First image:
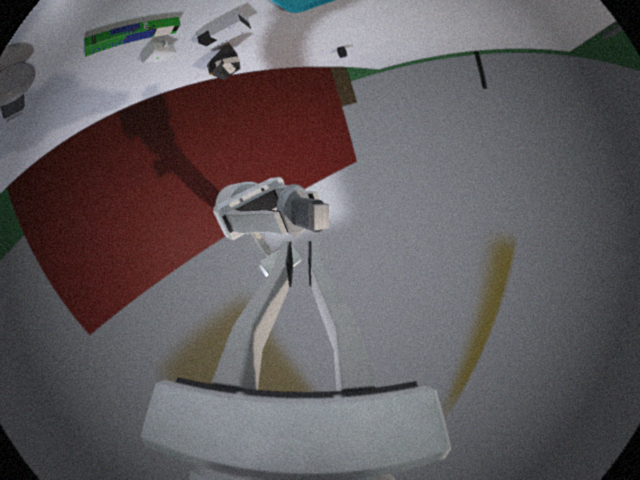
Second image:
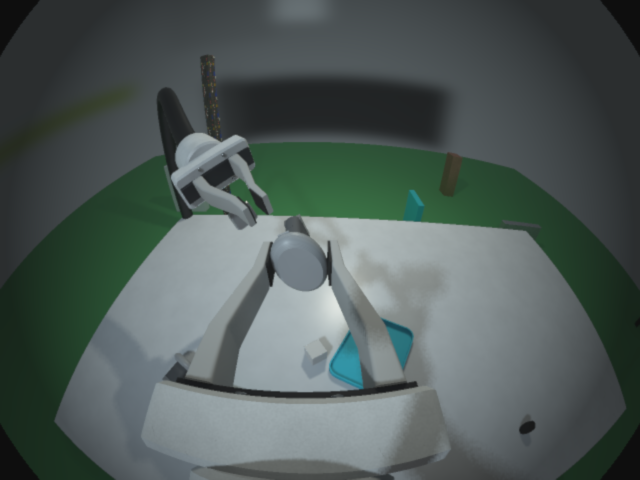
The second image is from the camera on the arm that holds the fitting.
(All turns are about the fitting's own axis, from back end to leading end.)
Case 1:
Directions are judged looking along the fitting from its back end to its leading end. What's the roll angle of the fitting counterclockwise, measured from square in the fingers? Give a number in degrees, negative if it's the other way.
21
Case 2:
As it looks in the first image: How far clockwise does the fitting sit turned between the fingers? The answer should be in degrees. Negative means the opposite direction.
21
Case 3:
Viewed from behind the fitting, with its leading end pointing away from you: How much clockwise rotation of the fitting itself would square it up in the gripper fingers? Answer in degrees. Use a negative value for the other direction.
21
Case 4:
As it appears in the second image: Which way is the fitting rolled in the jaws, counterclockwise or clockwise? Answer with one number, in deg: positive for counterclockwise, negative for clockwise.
21
